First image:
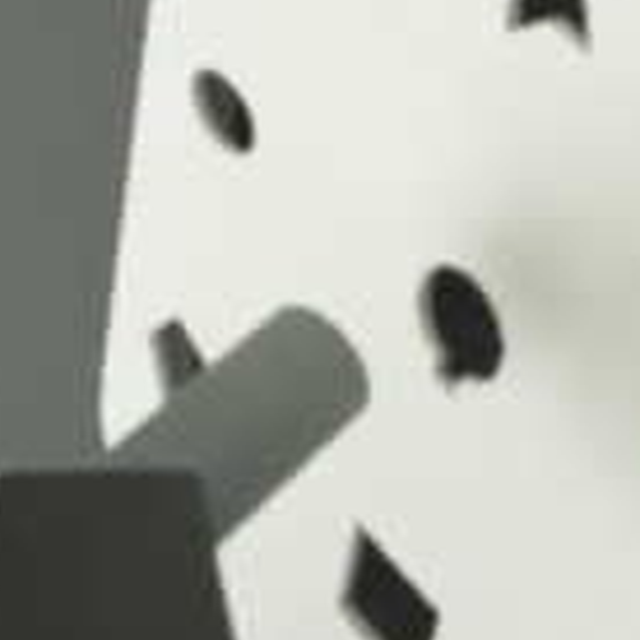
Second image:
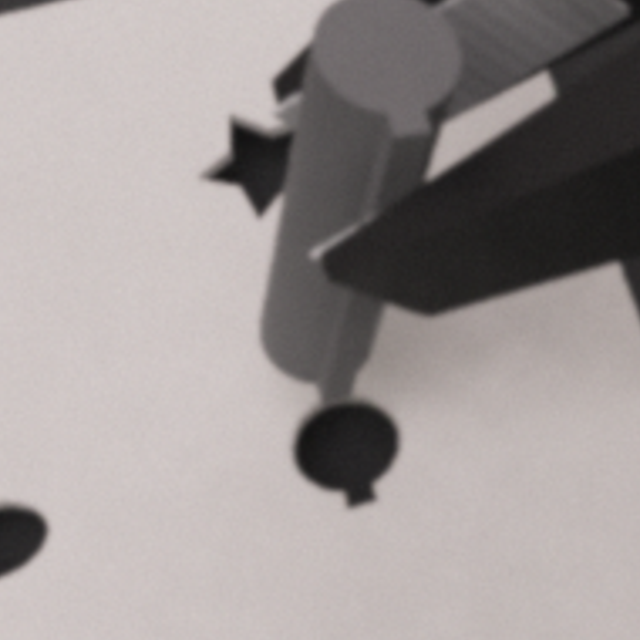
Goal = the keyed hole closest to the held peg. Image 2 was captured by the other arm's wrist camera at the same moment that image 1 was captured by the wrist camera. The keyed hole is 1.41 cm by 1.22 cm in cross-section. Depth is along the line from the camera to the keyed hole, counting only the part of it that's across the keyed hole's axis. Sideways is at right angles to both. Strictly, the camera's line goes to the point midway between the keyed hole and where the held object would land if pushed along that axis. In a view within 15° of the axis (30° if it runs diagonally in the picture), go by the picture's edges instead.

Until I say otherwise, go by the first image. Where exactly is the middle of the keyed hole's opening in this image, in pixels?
x=457, y=325
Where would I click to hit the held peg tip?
x=318, y=361
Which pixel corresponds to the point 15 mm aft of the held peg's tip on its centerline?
x=210, y=456
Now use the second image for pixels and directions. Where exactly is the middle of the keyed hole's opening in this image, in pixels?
x=345, y=442
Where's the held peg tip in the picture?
x=316, y=333
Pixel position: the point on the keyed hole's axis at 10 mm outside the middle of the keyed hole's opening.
x=332, y=401
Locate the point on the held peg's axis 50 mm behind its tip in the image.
x=387, y=51
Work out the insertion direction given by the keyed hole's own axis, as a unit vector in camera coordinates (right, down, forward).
[-0.01, 0.43, 0.90]
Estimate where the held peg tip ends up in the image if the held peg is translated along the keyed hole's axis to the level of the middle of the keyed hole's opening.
x=342, y=415
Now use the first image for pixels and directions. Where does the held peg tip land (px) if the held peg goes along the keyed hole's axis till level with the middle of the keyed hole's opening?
x=467, y=301
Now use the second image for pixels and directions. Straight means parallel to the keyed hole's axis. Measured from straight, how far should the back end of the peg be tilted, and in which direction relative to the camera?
7°, away from the camera
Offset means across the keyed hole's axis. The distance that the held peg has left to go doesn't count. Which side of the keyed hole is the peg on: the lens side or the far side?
the far side
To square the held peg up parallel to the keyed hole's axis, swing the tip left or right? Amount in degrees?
right, 14 degrees
